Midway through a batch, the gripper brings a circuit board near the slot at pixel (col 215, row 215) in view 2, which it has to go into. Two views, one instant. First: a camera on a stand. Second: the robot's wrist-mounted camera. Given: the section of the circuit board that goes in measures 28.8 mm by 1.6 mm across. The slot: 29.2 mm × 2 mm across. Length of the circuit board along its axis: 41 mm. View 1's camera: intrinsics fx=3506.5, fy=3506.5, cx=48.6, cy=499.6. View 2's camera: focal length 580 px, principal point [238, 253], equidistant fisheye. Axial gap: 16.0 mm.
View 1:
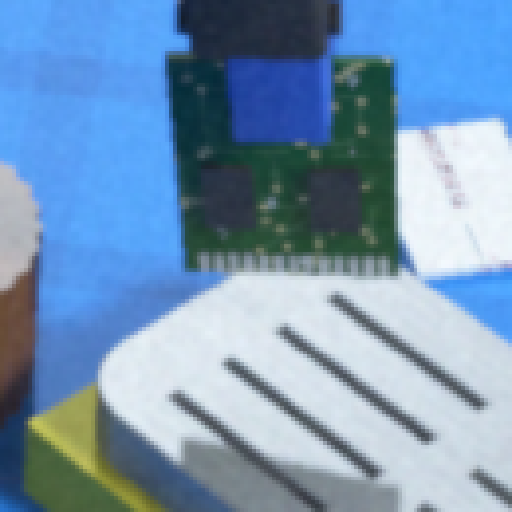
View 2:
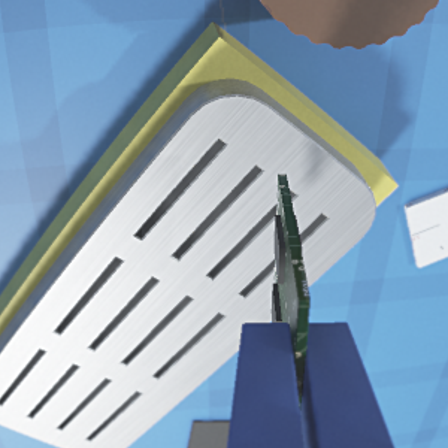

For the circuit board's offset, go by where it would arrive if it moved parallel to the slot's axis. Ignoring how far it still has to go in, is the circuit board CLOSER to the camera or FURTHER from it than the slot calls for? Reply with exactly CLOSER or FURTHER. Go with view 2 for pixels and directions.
CLOSER
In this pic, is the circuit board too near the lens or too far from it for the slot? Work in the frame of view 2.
Too near
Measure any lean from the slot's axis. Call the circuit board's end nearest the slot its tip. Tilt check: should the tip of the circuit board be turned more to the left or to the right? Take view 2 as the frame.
left
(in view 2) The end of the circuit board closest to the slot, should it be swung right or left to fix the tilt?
It should be swung left.
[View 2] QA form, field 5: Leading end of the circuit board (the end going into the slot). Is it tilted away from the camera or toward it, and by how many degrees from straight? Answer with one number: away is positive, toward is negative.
9°
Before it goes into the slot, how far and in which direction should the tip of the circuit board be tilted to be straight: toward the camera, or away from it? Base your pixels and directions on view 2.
9° toward the camera
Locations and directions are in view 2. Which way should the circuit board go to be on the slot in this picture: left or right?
left
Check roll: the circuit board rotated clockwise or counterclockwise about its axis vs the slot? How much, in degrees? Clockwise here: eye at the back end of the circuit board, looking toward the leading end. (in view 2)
counterclockwise, 41°
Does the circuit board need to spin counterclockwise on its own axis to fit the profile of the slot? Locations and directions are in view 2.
no
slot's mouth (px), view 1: [300, 415]
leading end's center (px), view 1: [291, 271]
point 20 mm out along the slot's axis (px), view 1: [315, 306]
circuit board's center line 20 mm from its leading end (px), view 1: [286, 169]
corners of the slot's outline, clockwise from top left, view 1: [219, 362], [230, 355], [383, 471], [373, 477]
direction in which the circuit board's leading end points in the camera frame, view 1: [0.09, 0.61, 0.79]
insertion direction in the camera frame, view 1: [-0.05, 0.70, 0.71]
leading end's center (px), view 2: [279, 241]
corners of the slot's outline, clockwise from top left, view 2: [256, 166], [262, 170], [178, 260], [171, 256]
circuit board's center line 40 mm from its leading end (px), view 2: [297, 383]
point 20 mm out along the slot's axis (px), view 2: [226, 272]
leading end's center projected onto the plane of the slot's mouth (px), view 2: [264, 198]
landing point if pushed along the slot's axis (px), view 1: [280, 358]
